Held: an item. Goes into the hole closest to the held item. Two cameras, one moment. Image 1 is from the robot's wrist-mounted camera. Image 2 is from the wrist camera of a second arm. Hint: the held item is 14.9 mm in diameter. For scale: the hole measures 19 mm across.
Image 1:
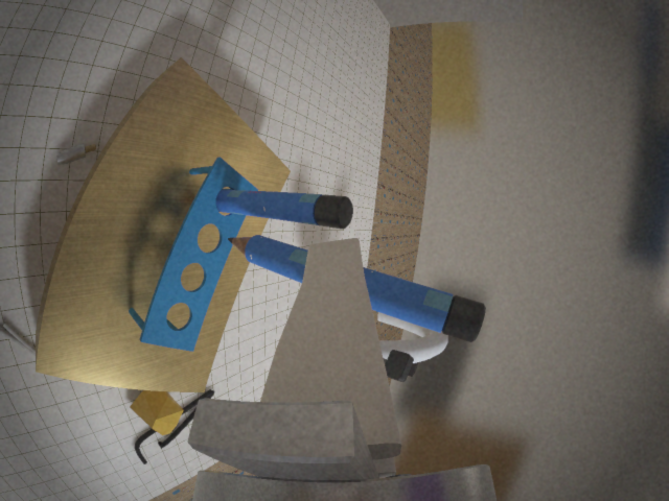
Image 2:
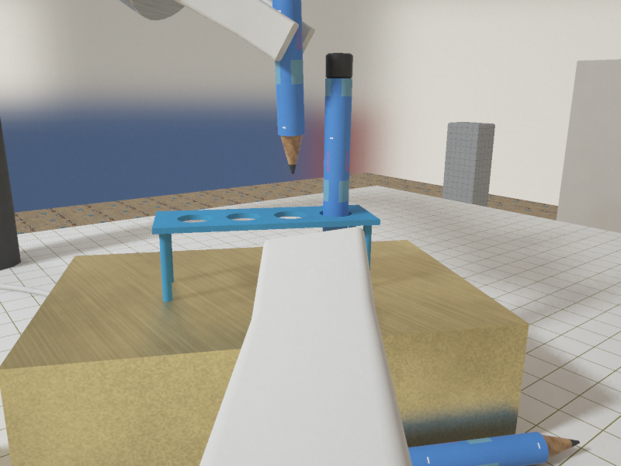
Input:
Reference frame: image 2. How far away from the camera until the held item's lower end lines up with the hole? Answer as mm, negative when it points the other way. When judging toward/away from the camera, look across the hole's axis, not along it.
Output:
-3.4

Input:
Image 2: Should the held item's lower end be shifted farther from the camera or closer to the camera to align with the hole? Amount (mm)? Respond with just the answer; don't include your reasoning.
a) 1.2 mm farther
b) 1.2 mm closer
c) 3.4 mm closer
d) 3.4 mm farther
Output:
c

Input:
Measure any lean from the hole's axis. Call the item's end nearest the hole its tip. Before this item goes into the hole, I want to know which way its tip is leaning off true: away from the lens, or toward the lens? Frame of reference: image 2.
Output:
Away from the lens
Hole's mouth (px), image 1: [210, 238]
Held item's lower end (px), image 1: [228, 239]
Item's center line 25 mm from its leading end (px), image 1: [258, 250]
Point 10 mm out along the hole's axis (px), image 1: [218, 240]
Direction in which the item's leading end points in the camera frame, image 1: [-0.86, -0.25, 0.45]
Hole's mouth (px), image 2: [290, 214]
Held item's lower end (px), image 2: [292, 173]
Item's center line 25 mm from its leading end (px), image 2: [291, 129]
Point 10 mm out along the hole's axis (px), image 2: [290, 197]
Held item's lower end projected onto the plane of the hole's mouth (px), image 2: [292, 213]
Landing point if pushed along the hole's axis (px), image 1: [207, 233]

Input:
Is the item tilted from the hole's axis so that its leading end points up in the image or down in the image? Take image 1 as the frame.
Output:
Up

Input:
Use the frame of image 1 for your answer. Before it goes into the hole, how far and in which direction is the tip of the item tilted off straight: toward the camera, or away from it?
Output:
4° toward the camera

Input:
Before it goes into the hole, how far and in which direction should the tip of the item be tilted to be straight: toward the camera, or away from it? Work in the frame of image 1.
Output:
4° away from the camera
